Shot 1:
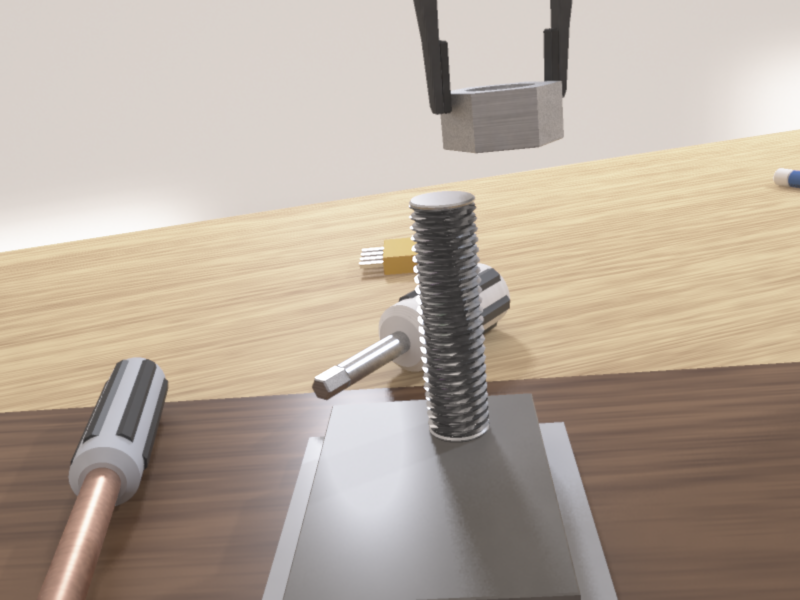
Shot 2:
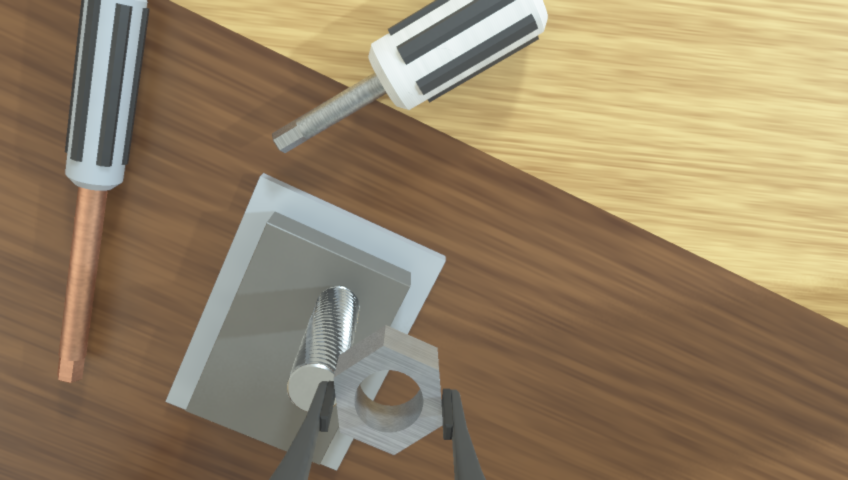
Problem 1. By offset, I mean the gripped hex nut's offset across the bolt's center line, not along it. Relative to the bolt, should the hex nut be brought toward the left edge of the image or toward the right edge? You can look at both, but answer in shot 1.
It should be brought toward the left edge.

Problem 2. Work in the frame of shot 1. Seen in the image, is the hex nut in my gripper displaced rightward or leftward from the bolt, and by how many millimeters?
Rightward, 15 mm

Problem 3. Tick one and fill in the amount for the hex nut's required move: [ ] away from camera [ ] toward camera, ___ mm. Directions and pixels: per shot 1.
Toward camera, 18 mm

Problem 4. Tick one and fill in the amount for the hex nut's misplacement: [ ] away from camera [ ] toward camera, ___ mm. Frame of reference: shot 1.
Away from camera, 18 mm

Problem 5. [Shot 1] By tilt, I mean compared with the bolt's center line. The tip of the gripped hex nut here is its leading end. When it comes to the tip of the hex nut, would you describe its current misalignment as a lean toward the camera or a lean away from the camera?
Toward
